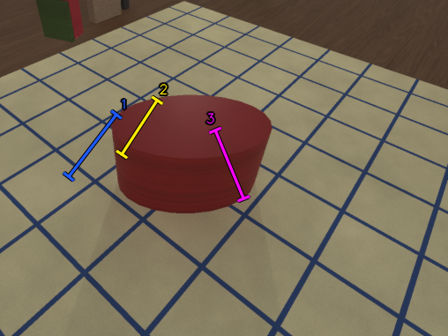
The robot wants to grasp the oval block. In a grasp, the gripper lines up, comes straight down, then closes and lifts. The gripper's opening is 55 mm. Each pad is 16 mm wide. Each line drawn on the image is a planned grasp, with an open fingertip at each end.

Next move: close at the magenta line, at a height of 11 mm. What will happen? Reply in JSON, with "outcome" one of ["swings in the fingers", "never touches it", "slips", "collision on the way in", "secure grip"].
{"outcome": "secure grip"}
